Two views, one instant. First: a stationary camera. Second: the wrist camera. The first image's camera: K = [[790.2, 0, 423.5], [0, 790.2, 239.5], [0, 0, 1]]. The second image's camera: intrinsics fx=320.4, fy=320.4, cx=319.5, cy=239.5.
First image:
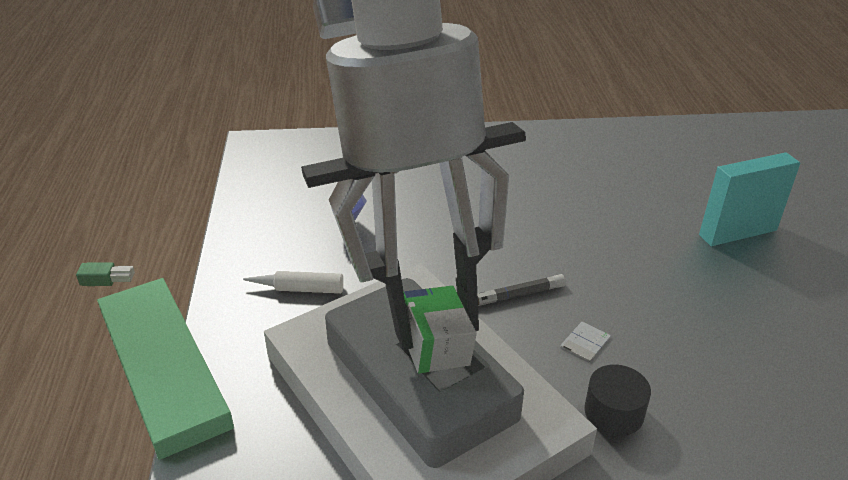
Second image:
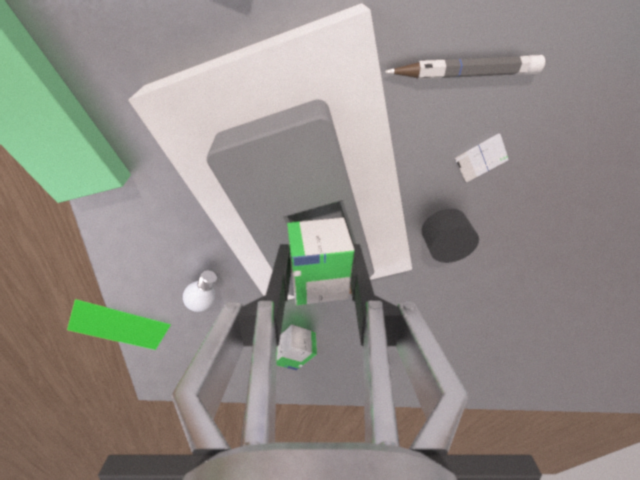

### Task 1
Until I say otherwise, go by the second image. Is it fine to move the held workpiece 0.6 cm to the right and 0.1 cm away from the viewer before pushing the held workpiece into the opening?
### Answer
Not yet. Swing the held workpiece's back end 5.4° to the left, pivoting on its leading end. Turn it 17.3° anticlockwise, as seen from its back end. Then make that move, and guide it straight in.
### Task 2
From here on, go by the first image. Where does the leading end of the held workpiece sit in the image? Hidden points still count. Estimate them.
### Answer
(433,344)
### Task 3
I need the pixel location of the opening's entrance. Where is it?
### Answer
(442,354)
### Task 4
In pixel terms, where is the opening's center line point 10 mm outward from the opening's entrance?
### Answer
(442,343)
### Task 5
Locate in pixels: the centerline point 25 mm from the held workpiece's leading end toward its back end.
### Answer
(438,315)
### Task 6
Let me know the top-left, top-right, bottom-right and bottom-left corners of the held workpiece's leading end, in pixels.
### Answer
(399,325), (447,318), (468,365), (418,373)
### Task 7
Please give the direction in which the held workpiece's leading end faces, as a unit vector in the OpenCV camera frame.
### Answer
[-0.10, 0.79, 0.61]
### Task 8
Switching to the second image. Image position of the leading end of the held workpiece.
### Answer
(315,245)
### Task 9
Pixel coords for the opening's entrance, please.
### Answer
(323,236)
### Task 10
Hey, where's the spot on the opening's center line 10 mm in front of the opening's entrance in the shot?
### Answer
(324,246)
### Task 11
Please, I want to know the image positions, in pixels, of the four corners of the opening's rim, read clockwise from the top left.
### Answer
(286,218), (340,203), (356,252), (309,264)
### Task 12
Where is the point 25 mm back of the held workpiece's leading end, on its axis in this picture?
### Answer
(321,275)
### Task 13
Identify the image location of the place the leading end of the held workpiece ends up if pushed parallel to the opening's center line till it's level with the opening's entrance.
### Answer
(314,235)
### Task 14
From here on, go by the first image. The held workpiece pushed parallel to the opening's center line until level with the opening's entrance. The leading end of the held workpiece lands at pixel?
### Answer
(433,355)
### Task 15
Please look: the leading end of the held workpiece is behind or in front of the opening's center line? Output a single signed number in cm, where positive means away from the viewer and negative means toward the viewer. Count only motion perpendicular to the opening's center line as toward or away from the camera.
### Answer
-0.1
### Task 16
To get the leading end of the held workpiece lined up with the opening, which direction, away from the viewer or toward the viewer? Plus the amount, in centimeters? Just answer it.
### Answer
away, 0.1 cm
